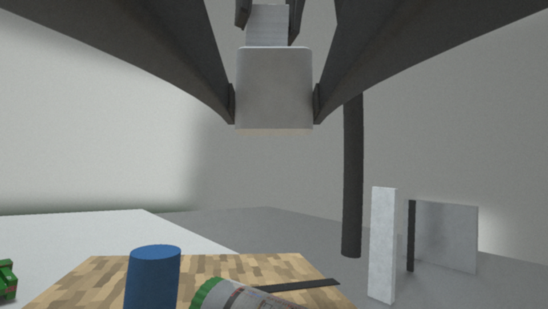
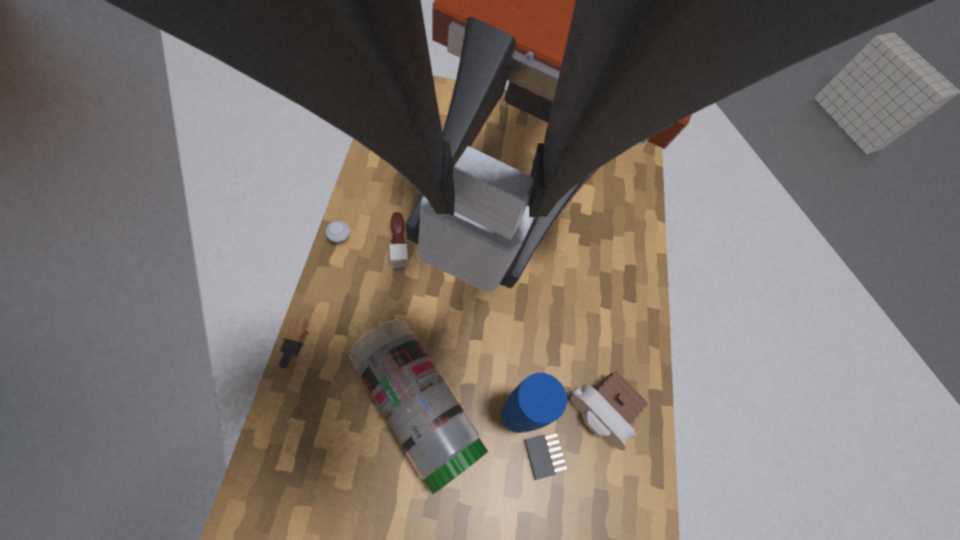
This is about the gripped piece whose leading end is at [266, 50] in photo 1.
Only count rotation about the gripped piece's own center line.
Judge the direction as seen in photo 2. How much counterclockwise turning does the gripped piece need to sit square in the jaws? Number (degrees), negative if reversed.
25
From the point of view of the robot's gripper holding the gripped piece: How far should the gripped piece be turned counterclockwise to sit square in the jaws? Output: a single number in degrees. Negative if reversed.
25
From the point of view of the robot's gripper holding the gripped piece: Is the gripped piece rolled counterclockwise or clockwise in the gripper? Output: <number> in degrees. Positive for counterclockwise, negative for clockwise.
-25
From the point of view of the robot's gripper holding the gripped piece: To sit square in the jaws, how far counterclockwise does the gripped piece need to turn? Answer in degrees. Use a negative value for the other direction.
25
